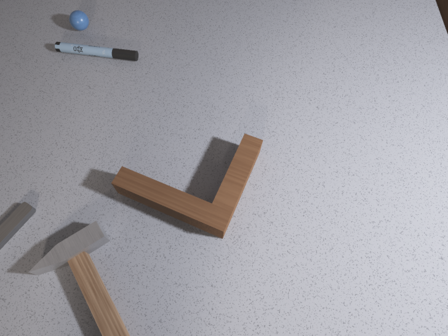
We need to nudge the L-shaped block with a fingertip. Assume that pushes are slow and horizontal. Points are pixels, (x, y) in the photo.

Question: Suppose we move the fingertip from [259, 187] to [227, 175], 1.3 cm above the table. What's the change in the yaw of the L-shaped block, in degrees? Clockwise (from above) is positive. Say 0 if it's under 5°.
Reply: -8
